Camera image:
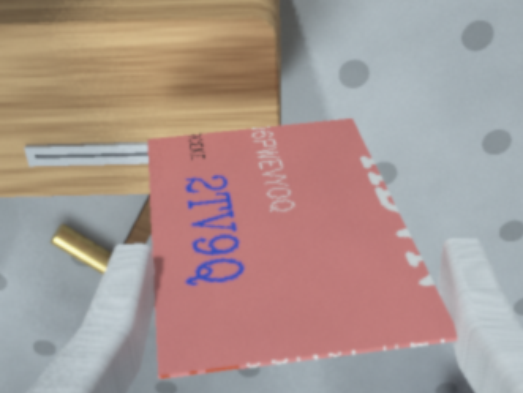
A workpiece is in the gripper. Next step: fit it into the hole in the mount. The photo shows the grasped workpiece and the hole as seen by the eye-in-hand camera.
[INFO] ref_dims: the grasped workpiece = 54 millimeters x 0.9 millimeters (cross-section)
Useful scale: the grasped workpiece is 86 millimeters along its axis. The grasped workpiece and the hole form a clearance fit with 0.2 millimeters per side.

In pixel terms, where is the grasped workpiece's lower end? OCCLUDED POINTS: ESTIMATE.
(251, 129)
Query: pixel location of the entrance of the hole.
(131, 154)
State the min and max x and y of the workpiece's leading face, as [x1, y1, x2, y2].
[152, 118, 347, 141]
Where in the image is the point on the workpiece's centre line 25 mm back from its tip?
(264, 179)
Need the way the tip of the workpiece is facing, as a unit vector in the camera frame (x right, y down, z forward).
[-0.14, -0.62, 0.77]
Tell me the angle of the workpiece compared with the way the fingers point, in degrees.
9
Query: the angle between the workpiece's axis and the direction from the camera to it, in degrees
28
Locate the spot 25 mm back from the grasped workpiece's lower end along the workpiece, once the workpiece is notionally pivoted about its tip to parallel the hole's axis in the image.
(247, 181)
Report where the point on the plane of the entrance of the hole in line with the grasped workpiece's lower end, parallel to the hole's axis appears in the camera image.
(251, 118)
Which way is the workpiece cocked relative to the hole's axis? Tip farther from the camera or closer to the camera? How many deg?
3° farther
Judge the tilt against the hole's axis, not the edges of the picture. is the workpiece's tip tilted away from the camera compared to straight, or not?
yes
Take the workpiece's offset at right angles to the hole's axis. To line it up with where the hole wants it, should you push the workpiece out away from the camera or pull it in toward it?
Push out
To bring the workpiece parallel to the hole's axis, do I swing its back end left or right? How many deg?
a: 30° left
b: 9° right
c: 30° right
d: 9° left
d
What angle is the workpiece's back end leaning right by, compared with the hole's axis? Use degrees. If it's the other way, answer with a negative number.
+9
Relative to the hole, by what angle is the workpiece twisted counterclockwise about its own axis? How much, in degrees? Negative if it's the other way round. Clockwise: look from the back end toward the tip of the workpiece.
0
